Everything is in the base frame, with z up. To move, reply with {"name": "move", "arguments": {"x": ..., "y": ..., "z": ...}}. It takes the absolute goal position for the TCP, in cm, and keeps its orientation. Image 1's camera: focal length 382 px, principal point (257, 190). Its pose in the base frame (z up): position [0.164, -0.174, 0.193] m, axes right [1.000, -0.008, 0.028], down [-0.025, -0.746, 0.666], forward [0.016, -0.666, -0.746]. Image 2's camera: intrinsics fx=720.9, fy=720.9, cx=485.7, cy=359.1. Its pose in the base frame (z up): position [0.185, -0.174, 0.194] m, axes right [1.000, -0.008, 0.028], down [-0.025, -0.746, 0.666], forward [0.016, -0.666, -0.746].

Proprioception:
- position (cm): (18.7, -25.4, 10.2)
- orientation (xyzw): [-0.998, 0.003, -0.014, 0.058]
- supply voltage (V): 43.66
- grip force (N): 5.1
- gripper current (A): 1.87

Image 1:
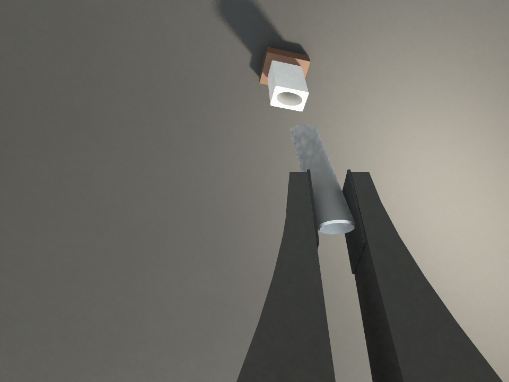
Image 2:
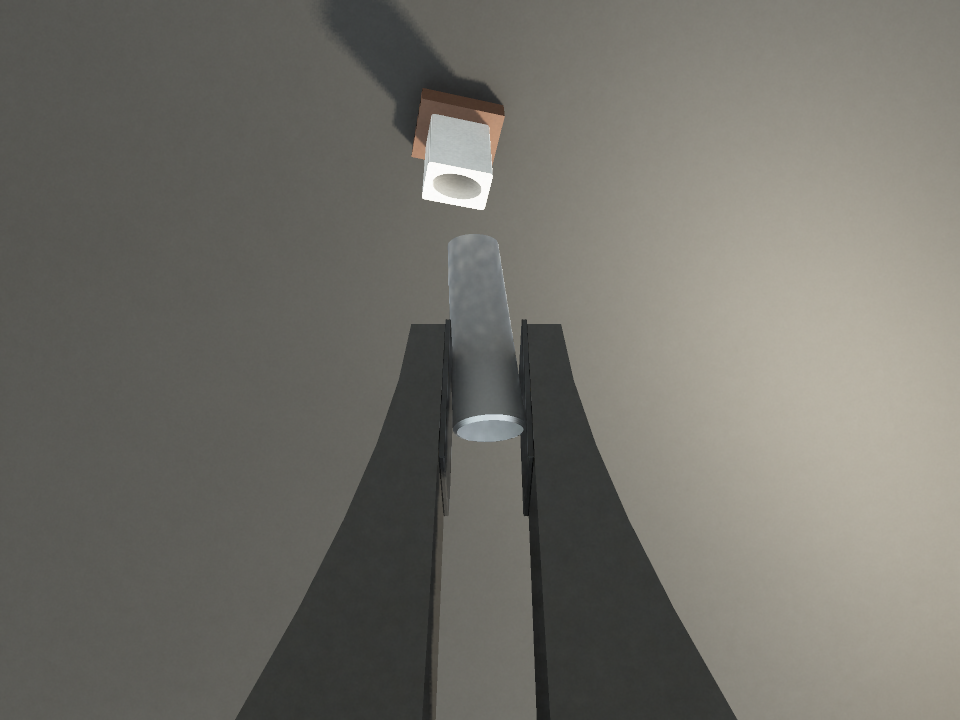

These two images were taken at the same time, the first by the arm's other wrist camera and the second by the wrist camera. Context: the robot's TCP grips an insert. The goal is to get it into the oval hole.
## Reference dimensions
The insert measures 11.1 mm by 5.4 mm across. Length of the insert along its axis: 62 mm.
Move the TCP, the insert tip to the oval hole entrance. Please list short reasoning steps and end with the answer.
Now at (18.7, -25.4, 10.2)
Move by (-0.3, 0.1, -2.4)
x: 18.7 - 0.3 = 18.4
y: -25.4 + 0.1 = -25.3
z: 10.2 - 2.4 = 7.8
=> {"name": "move", "arguments": {"x": 18.4, "y": -25.3, "z": 7.8}}
